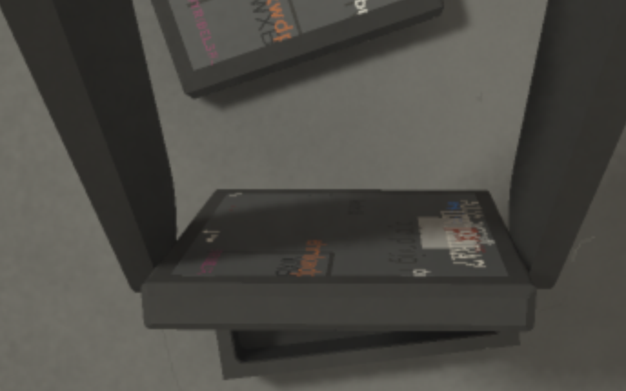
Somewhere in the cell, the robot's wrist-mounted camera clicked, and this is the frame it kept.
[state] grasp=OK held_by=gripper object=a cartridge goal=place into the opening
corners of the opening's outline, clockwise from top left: (230, 323), (500, 292), (503, 331), (236, 363)
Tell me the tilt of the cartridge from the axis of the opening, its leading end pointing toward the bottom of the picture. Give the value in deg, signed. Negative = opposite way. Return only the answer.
-5
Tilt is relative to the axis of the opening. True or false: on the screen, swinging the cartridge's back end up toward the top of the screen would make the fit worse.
False
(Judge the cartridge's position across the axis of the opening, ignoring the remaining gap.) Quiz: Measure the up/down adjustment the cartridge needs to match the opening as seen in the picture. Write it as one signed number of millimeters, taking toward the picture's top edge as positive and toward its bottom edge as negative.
-25 mm
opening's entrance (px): (367, 327)
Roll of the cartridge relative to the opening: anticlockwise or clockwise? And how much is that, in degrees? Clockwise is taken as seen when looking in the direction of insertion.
6° clockwise
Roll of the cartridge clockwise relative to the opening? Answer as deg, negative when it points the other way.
6
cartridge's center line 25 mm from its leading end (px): (347, 238)
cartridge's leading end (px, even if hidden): (351, 205)
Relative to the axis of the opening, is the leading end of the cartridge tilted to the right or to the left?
right
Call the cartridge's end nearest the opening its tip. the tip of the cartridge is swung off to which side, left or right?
right
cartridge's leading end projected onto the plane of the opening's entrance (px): (351, 203)
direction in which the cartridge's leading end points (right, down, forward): [0.03, -0.36, 0.93]
